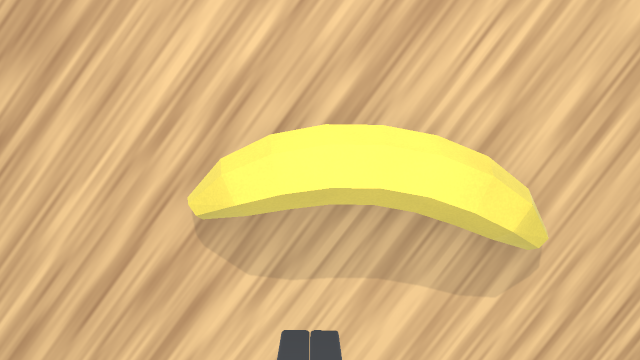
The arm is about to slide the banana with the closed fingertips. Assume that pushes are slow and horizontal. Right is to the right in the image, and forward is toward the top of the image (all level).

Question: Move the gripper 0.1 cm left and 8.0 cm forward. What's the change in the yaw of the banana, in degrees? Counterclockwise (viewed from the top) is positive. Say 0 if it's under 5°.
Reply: -35

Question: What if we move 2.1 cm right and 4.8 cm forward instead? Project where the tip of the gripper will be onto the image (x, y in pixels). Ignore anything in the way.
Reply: (370, 205)

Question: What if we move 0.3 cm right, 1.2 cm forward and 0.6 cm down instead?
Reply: (319, 301)
